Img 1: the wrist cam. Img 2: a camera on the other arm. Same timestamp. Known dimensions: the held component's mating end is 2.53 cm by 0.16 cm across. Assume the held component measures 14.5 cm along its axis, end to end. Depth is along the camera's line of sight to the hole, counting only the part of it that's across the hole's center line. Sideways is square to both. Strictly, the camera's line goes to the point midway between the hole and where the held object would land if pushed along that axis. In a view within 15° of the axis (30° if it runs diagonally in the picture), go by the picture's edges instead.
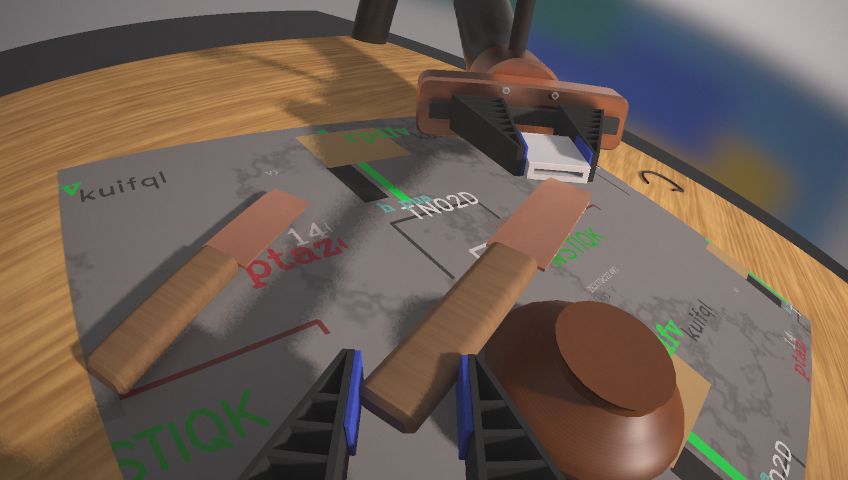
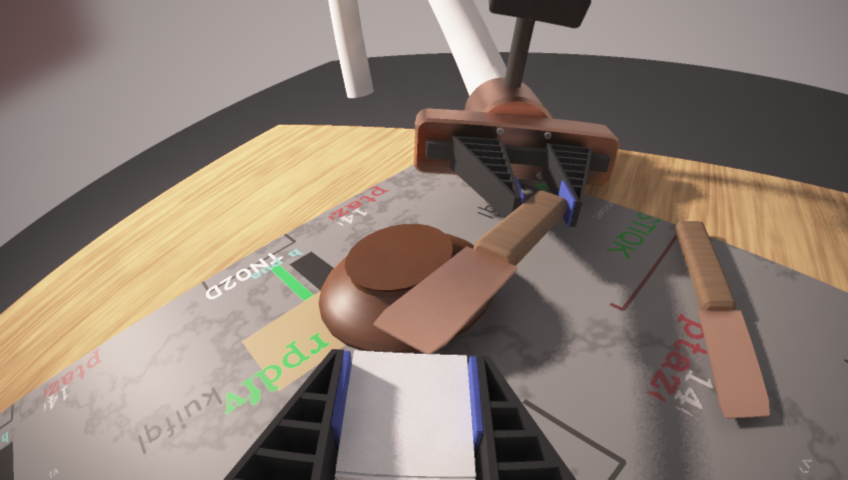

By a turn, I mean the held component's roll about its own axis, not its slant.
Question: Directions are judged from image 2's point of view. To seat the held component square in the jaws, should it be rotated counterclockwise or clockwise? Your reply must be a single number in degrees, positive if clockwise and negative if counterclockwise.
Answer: -1.6
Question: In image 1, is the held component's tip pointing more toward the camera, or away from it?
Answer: Away
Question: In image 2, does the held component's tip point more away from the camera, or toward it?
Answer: Toward
